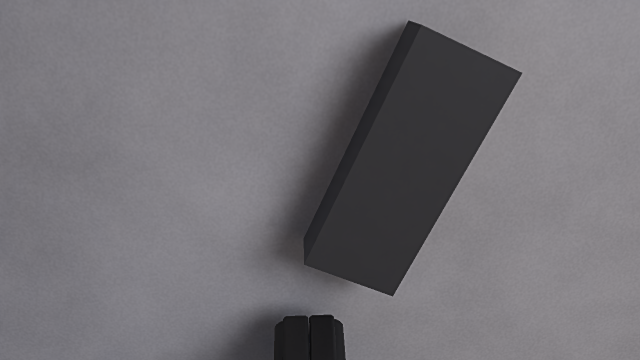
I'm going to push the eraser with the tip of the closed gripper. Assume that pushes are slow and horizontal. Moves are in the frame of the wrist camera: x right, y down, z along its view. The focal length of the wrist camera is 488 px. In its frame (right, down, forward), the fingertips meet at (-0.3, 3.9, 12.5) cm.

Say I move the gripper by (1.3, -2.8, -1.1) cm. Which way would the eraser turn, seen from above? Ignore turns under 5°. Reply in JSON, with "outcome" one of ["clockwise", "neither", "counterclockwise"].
{"outcome": "neither"}

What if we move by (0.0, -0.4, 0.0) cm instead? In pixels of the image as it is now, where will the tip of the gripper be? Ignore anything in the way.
(309, 317)
